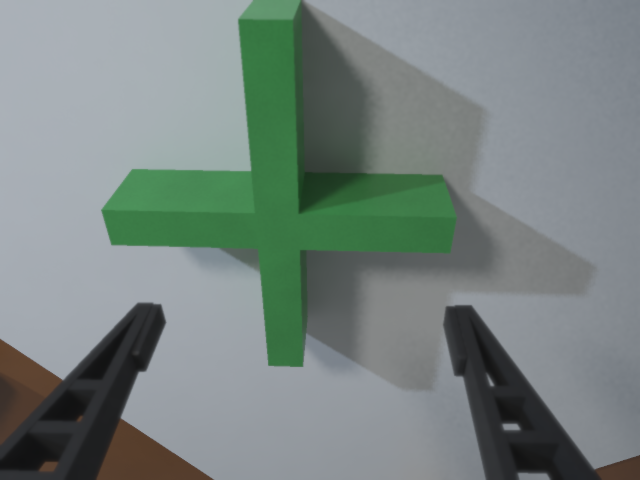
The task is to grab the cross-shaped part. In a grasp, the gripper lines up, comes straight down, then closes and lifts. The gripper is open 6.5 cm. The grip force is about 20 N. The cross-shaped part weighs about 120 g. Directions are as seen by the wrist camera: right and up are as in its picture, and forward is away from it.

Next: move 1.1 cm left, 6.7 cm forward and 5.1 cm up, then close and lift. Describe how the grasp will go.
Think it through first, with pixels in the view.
Open fingertips: [189, 148] and [366, 147]
Their height above the table: 1.6 cm
Way in: clear.
The fingers overlap it by 1.7 cm from their tips.
Width at the pads: 1.5 cm
Once gripped, the pads press on it head-on.
Weight: about 120 g
Center of mass: [282, 208], 2.6 cm horizontally from the middle of where it's gripped
The pads can hold that.
Answer: It's held firmly, and lifts cleanly.

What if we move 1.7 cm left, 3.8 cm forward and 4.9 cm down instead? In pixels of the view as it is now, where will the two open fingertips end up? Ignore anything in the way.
[145, 452] and [355, 457]

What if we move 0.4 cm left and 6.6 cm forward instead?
[210, 286] and [388, 287]

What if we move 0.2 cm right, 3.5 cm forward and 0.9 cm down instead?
[207, 326] and [423, 328]

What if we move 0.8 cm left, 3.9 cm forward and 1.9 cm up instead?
[176, 235] and [385, 235]

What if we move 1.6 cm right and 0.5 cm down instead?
[231, 331] and [512, 334]

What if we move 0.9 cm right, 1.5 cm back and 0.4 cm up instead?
[183, 303] and [505, 305]

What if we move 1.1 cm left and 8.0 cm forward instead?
[200, 283] and [365, 284]
